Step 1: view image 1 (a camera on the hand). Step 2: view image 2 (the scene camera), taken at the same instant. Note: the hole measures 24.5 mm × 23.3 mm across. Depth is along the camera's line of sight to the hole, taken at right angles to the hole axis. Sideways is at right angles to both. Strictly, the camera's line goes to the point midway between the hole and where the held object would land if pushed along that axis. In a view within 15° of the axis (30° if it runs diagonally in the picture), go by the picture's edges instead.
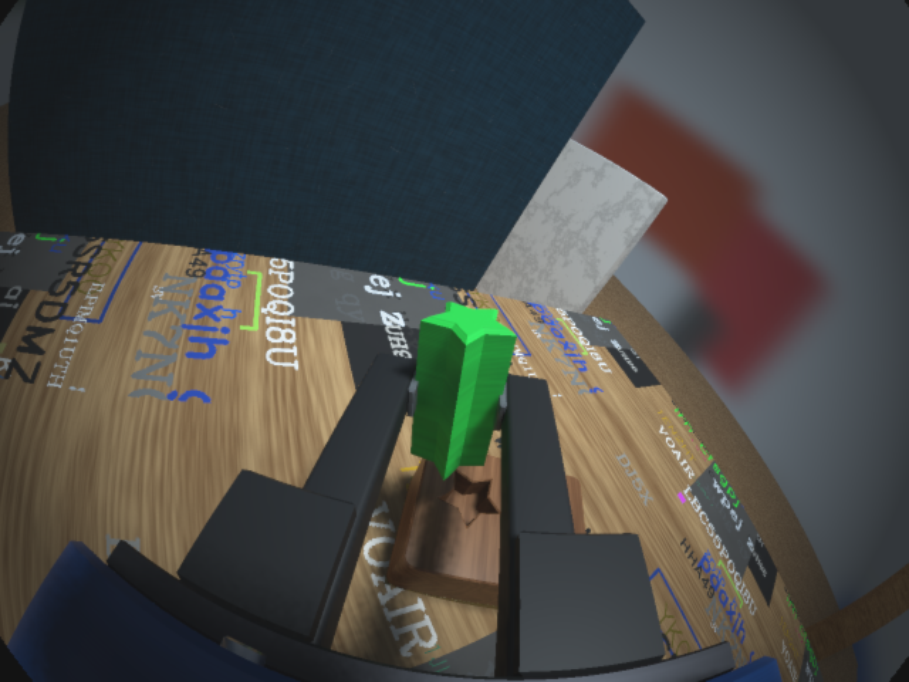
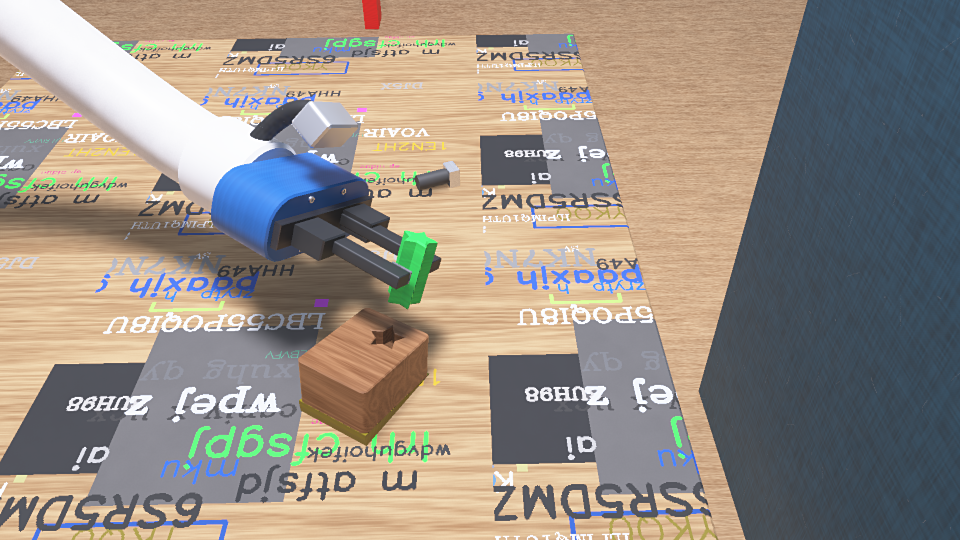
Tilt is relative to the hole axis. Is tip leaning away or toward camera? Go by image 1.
toward

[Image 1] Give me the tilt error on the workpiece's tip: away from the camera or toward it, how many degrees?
Toward the camera, 2°

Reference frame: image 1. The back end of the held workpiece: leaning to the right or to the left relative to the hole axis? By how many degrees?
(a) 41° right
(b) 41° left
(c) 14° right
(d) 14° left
d

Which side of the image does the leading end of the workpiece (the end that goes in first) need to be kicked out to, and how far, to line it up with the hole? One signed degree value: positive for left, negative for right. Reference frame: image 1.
14°

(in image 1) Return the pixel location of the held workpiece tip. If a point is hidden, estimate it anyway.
(448, 454)

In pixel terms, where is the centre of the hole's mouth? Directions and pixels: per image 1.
(471, 497)

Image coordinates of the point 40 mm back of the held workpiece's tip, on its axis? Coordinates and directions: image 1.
(465, 350)

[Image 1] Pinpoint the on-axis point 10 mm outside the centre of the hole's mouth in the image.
(480, 485)

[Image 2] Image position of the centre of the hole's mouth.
(386, 337)

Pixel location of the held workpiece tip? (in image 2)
(401, 300)

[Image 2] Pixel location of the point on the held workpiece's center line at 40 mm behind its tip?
(416, 250)

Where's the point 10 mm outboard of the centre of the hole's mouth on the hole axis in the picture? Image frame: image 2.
(386, 325)

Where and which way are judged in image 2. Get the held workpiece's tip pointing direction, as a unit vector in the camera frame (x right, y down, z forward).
[-0.28, 0.86, 0.43]

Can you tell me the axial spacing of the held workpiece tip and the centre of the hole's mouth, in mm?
21.5 mm

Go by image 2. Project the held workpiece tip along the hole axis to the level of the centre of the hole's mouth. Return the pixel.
(401, 325)

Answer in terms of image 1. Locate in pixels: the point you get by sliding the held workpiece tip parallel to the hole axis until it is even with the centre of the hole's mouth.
(430, 483)

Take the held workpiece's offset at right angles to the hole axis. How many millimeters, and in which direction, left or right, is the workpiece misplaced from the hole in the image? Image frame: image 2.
10.7 mm, right

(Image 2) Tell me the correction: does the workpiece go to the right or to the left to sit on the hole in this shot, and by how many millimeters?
To the left, 10.7 millimeters
